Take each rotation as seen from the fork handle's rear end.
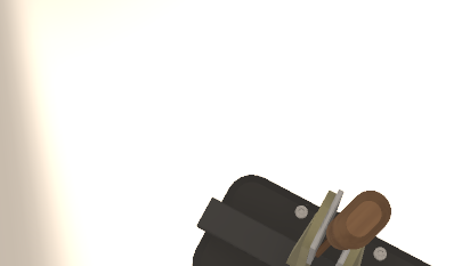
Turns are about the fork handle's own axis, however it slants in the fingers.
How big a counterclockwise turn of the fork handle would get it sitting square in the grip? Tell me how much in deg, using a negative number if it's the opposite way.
-19
